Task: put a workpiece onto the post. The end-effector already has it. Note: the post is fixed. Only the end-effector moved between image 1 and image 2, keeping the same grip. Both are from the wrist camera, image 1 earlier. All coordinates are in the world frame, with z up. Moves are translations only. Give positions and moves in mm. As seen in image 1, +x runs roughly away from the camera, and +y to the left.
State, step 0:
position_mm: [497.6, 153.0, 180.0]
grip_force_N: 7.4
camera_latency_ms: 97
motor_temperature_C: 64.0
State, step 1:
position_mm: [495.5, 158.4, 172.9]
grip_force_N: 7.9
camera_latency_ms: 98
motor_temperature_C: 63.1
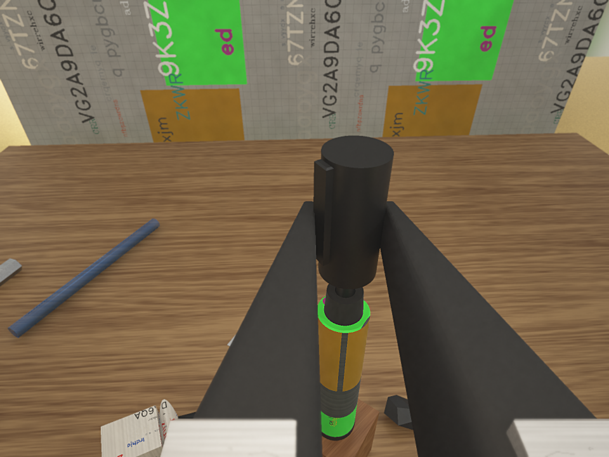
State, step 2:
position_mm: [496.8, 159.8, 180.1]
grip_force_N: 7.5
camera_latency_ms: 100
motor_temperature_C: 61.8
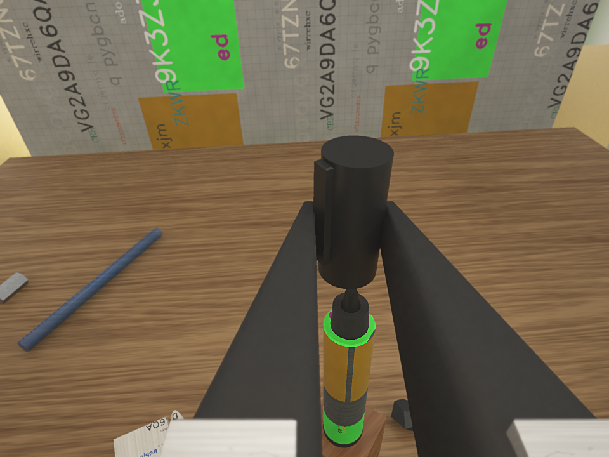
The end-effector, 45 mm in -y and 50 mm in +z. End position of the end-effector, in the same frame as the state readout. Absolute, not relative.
[496.8, 114.8, 230.1]
